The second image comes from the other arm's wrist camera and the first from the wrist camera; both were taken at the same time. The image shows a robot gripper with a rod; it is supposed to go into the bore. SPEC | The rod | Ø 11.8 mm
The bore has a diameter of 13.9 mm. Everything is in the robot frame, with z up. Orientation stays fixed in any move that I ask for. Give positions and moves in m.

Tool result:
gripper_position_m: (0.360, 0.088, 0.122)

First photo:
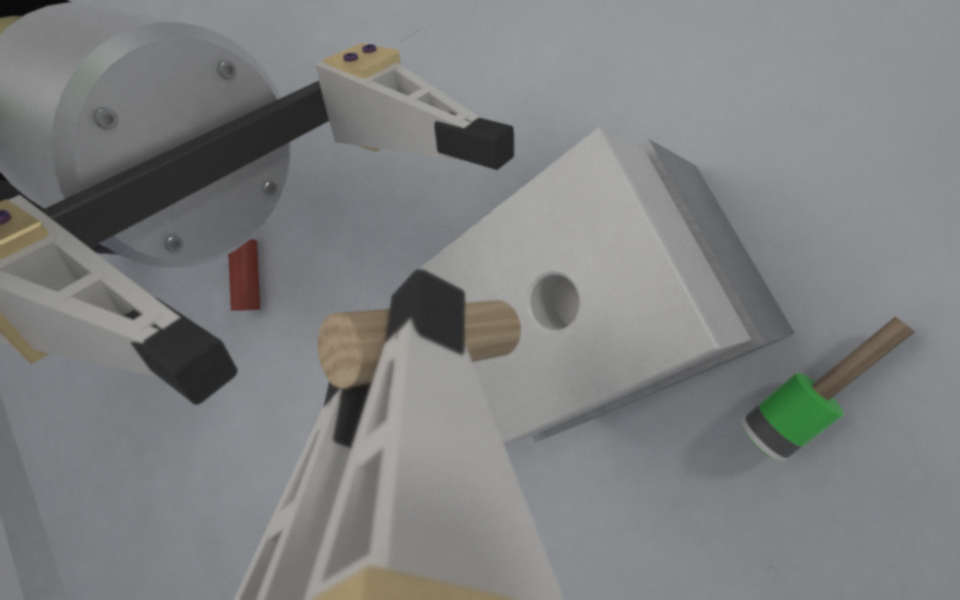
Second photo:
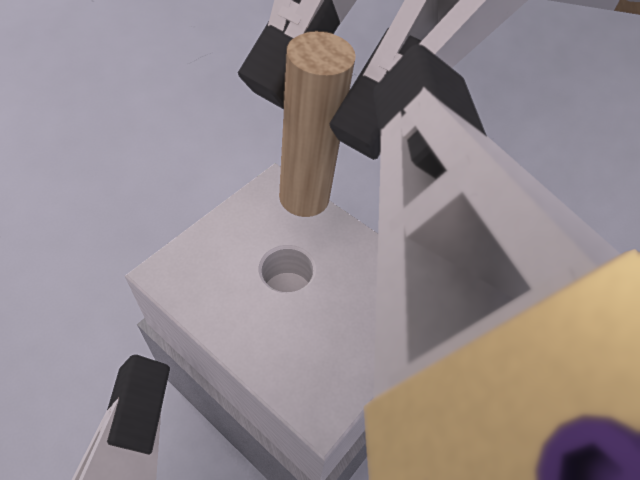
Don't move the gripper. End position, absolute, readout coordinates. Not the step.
(0.360, 0.088, 0.122)
